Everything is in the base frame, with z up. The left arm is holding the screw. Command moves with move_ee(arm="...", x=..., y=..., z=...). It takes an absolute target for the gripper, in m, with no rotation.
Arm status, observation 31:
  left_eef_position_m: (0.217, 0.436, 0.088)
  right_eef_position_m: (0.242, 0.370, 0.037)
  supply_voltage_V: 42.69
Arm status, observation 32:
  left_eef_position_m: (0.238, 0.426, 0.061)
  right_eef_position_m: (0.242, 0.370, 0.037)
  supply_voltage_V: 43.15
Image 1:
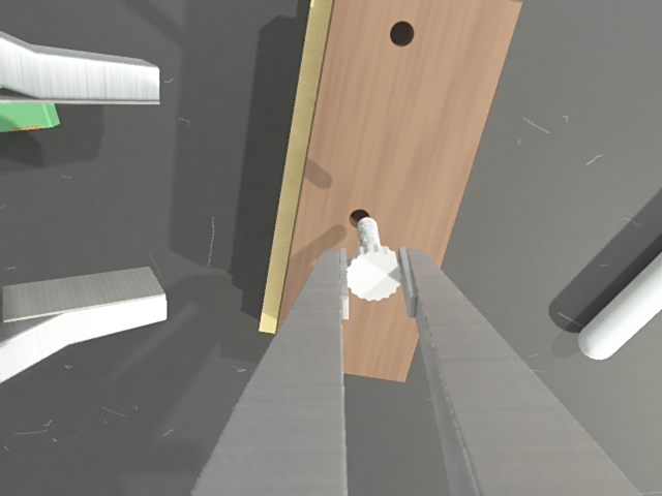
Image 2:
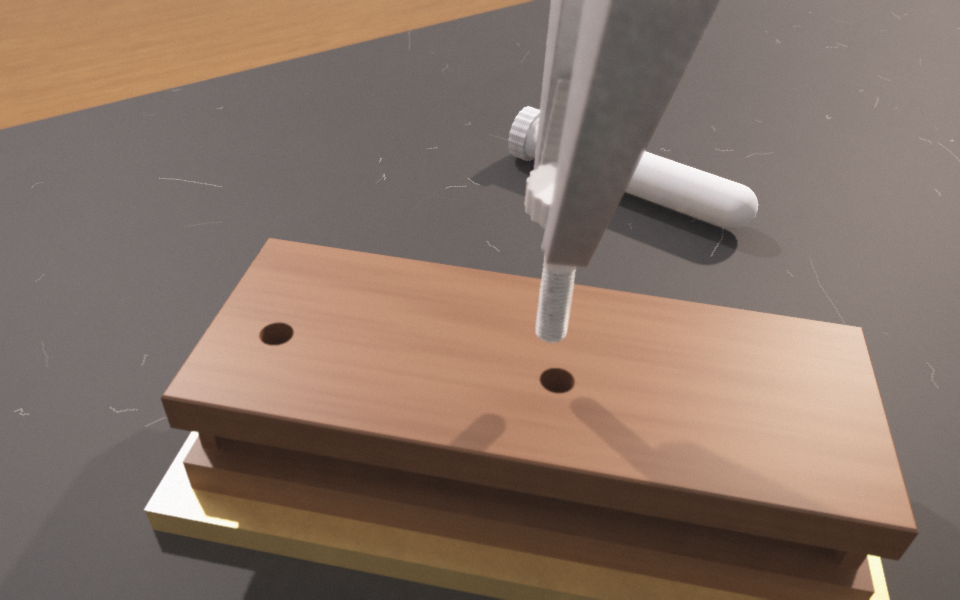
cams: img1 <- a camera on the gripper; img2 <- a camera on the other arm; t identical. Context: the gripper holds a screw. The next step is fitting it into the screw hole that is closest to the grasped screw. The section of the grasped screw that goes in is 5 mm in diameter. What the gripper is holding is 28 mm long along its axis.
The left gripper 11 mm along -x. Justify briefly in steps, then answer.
Now at (0.238, 0.426, 0.061)
Move by (-0.011, 0.000, 0.000)
x: 0.238 - 0.011 = 0.227
y: 0.426 + 0.000 = 0.426
z: 0.061 + 0.000 = 0.061
Answer: move_ee(arm="left", x=0.227, y=0.426, z=0.061)

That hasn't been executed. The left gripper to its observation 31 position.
move_ee(arm="left", x=0.217, y=0.436, z=0.088)
